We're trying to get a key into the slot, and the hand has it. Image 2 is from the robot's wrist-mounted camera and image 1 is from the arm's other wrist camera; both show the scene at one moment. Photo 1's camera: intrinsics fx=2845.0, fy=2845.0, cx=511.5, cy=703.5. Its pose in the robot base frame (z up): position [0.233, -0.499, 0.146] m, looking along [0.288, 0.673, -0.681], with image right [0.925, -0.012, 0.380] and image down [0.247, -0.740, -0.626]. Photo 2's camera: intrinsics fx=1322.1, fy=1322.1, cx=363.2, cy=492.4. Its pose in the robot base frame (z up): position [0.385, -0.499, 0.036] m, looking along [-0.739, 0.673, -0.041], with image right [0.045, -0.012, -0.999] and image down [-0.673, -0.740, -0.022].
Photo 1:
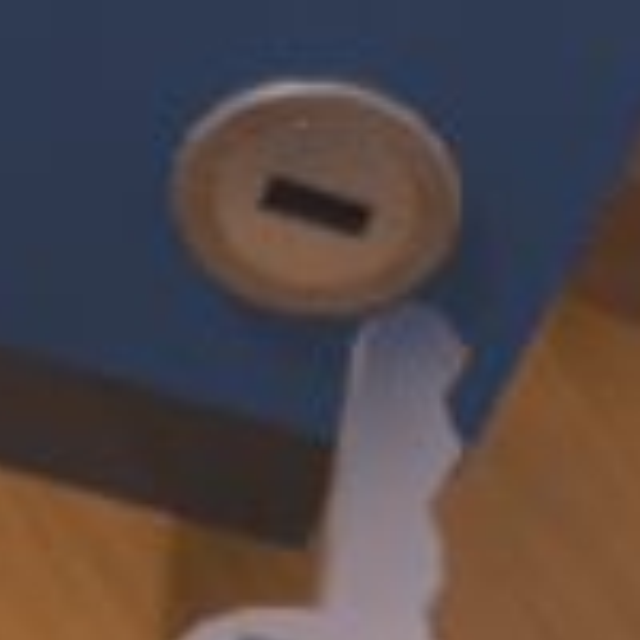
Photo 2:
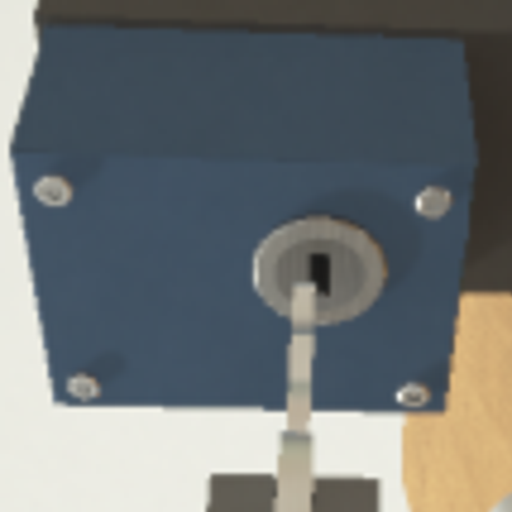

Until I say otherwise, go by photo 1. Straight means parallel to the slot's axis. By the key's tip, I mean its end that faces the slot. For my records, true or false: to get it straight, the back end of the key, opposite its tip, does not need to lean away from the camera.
False
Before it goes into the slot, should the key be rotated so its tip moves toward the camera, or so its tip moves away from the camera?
It should be rotated so its tip moves toward the camera.
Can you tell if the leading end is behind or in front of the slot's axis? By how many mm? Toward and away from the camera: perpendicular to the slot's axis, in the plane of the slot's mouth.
0.0 mm
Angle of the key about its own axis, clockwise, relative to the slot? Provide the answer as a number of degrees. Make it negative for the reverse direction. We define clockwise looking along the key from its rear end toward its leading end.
+0.9
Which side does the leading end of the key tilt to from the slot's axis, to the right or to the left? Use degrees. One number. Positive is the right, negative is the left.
+4.1
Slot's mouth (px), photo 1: (316, 207)
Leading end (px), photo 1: (417, 322)
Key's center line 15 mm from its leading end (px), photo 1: (397, 478)
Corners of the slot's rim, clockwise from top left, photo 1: (271, 173), (377, 206), (361, 240), (256, 207)
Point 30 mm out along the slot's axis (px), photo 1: (299, 527)
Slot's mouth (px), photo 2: (319, 275)
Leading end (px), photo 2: (304, 288)
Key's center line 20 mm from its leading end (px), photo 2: (299, 401)
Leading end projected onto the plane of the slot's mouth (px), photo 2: (305, 237)
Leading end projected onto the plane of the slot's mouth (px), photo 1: (419, 212)
